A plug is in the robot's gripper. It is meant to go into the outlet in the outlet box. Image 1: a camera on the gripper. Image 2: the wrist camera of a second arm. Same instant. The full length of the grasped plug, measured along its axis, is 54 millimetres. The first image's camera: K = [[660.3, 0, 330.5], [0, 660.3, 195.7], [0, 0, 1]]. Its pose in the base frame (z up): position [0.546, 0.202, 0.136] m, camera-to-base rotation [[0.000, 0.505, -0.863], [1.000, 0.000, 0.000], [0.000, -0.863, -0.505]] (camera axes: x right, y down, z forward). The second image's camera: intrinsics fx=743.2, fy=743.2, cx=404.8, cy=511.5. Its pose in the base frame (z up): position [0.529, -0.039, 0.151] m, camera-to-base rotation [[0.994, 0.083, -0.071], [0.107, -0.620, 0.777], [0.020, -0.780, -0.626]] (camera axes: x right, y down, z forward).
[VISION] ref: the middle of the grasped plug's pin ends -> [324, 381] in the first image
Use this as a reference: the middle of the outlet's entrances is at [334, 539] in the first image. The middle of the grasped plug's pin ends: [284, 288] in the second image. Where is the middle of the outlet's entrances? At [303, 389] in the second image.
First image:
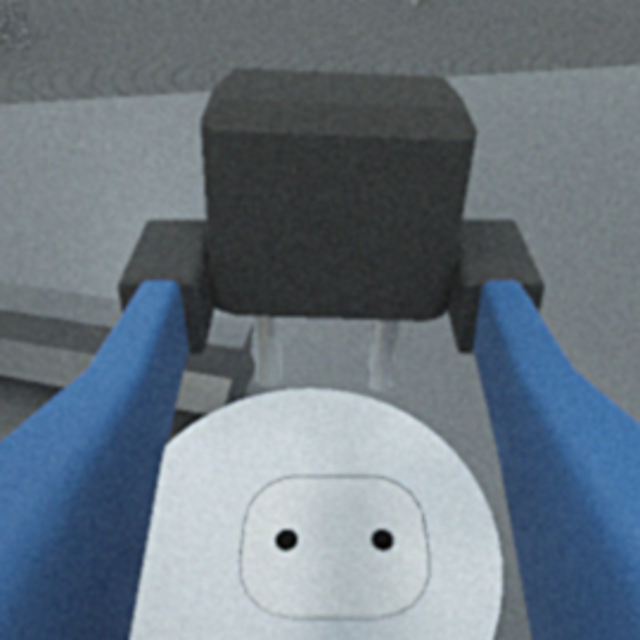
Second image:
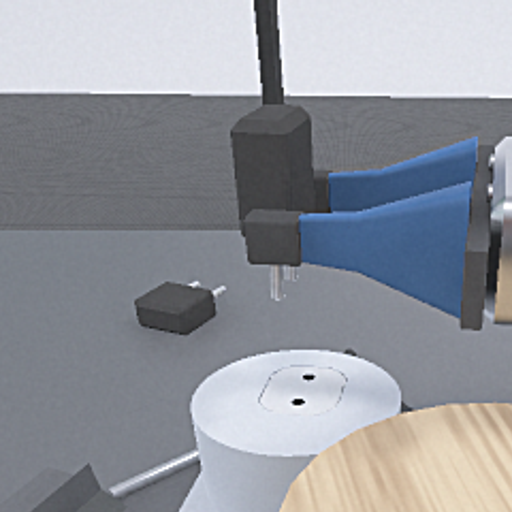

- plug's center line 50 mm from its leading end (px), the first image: [338, 112]
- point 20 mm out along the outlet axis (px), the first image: [334, 474]
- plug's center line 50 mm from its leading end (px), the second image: [272, 125]
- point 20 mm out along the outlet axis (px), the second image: [300, 340]
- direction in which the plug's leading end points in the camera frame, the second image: [-0.02, 0.81, 0.59]
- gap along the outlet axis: 39.6 mm
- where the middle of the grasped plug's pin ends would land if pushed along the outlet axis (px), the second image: [293, 391]
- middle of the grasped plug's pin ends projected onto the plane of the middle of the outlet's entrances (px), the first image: [325, 523]
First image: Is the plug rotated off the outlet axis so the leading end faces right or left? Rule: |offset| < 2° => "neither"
left
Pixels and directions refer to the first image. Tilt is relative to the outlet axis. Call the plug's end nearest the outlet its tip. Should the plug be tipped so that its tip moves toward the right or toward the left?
Its tip should move toward the right.
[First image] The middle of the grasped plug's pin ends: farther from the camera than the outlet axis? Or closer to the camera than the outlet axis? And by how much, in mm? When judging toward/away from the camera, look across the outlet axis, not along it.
farther, 3.6 mm
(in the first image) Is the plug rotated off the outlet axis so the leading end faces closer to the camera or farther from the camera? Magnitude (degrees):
0°
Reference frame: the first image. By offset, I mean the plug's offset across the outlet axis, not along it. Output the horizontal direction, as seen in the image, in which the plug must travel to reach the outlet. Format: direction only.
right
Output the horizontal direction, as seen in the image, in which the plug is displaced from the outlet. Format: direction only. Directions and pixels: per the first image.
left
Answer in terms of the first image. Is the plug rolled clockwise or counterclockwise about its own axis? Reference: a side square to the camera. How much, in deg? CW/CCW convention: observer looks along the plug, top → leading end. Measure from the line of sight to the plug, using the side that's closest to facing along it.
counterclockwise, 2°
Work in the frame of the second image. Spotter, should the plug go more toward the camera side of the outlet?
No
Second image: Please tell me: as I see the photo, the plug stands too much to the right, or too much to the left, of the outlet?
Too much to the left
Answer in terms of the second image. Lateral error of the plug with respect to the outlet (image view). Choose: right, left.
Left
